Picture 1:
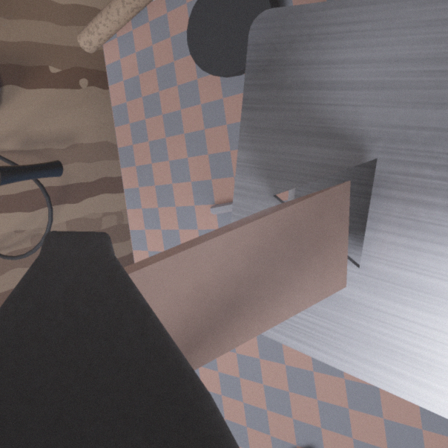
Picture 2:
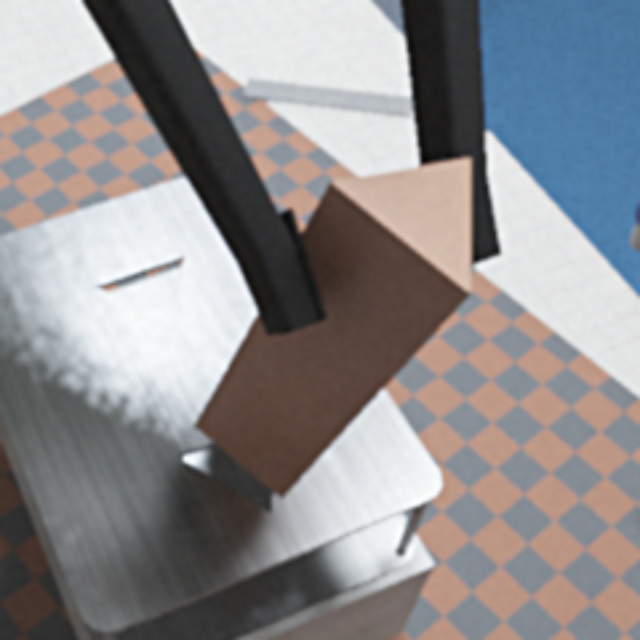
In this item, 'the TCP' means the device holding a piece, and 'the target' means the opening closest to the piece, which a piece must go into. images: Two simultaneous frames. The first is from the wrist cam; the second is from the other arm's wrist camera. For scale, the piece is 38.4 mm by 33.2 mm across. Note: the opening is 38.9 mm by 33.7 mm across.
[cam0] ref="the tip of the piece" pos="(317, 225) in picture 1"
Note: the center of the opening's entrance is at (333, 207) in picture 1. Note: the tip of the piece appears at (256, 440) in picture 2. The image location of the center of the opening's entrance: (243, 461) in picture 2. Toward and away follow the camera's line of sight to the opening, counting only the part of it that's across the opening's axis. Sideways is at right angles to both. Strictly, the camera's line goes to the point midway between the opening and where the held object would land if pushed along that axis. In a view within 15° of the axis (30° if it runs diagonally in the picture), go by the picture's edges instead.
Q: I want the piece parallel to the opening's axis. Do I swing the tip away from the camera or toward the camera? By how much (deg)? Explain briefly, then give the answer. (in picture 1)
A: Tip at (317, 225)
50 mm back along its center line: (205, 277)
If it were straight, that would be at (235, 257)
The difference has a component of 40.8 px away from the camera
At about 2.78 px/mm, that's 40.8 / 2.78 = 14.7 mm
Its rear end leans asin(14.7 / 50) = 17° that way, so its tip points toward the camera
So: away, 17°
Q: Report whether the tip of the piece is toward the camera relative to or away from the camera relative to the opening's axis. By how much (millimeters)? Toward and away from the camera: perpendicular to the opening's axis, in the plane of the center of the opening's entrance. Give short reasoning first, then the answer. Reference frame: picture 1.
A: Picture 1: tip at (317, 225), opening at (333, 207)
Picture 2: tip at (256, 440), opening at (243, 461)
Let g be the gap along the axis, d the offset away from picture 1's camera, and s the offset downward in picture 1
s ≈ 3.9 mm
In picture 1 it looks 6.8 mm out along the axis: 0.41 g + 0.91 d - 0.02 s = 6.8
In picture 2 it looks 7.1 mm out along the axis: 0.51 g - 0.43 d + 0.74 s = 7.1
Solving: g = 10.6 mm, d = 2.8 mm
So: away, 2.8 mm
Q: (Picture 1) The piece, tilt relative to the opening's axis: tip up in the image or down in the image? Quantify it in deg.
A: up, 3°
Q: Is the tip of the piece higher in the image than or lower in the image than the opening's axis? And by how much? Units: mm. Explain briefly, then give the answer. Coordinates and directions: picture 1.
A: Tip at (317, 225), opening at (333, 207)
Gap along the axis ≈ 10.6 mm
Pushed straight in, it lands at (330, 220)
Its miss has a component of 11.3 px down in the image
Scale that way ≈ 2.9 px/mm
Offset = 11.3 / 2.9 = 3.9 mm
So: lower, 3.9 mm
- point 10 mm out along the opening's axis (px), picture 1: (320, 212)
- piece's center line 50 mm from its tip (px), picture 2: (308, 368)
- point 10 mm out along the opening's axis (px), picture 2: (243, 446)
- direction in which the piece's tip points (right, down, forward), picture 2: [-0.27, 0.38, 0.89]
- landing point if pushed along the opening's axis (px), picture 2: (255, 456)
